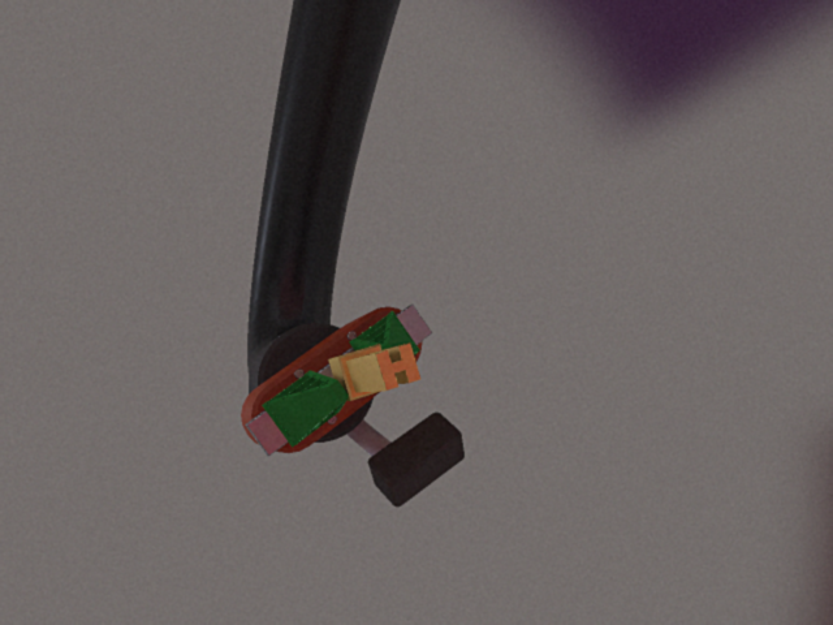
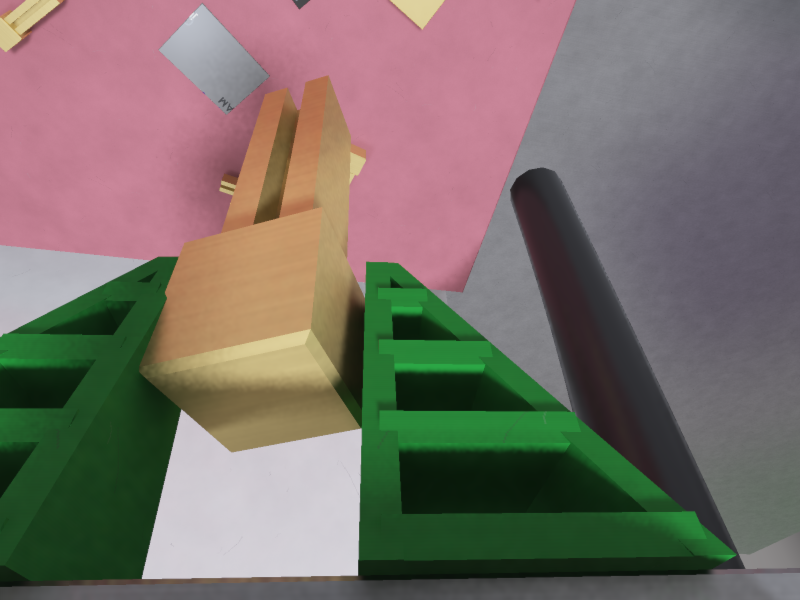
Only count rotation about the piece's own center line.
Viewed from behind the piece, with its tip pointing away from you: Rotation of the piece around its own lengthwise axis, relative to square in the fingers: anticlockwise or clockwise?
anticlockwise
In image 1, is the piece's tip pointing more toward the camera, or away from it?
toward
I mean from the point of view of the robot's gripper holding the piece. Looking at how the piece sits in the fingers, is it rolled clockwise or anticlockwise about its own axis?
anticlockwise
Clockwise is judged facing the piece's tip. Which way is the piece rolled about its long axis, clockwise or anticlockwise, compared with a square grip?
clockwise
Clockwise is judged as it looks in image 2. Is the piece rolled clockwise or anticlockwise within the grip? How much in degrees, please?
18.7° anticlockwise
